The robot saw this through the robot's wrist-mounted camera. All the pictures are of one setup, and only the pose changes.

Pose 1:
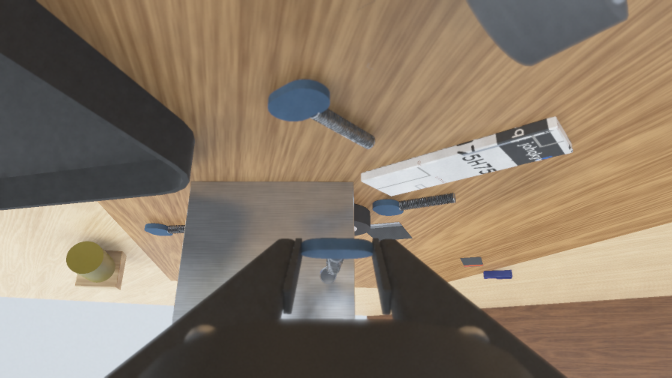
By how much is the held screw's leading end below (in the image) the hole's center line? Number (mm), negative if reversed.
1.2

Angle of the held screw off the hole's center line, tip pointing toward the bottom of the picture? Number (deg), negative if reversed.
-1
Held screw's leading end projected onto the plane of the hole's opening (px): (333, 277)

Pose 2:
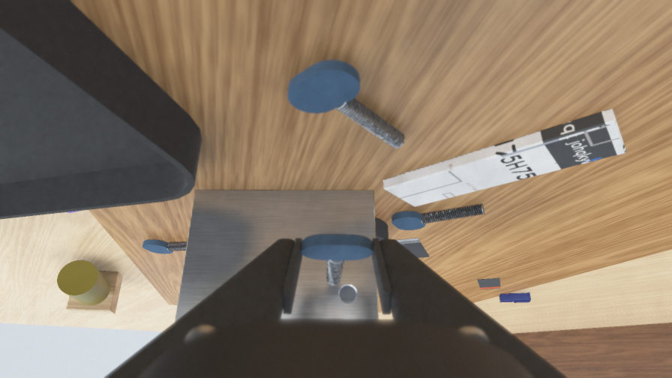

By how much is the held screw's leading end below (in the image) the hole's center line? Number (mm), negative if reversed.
-4.4

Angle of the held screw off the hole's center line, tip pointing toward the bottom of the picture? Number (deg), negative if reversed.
2
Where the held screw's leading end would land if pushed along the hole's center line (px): (333, 283)

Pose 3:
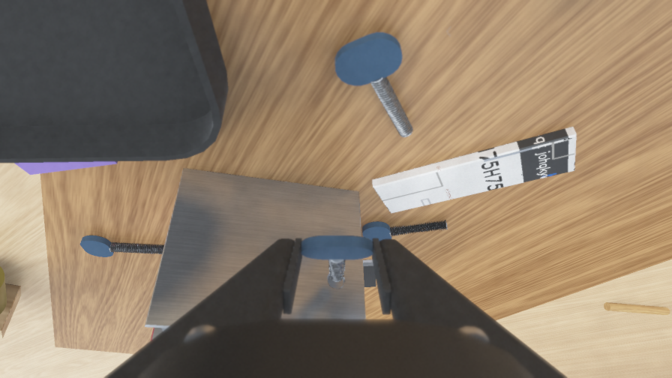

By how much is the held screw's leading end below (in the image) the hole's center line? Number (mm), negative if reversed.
1.6

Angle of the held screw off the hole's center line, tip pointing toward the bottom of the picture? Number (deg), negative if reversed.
-10
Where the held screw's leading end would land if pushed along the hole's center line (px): (331, 283)

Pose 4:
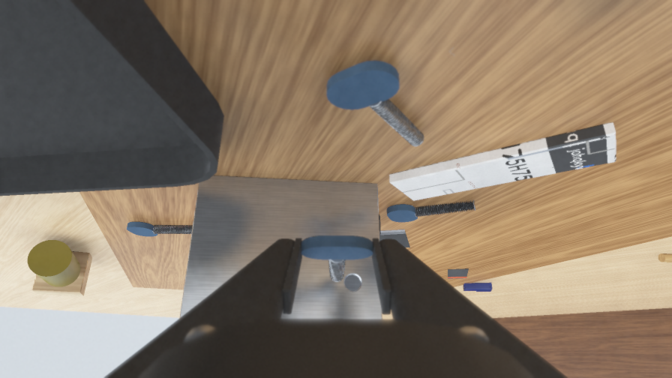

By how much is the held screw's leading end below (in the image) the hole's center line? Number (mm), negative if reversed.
-0.8

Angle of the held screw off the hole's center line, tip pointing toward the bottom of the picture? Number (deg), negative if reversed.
2
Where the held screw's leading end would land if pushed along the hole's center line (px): (333, 280)

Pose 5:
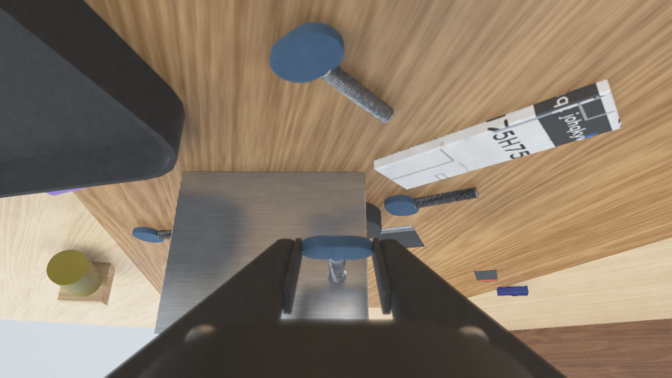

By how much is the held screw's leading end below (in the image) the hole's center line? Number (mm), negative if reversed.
0.0

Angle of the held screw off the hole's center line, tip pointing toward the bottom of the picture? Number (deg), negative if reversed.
0
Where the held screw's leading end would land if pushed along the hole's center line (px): (337, 276)
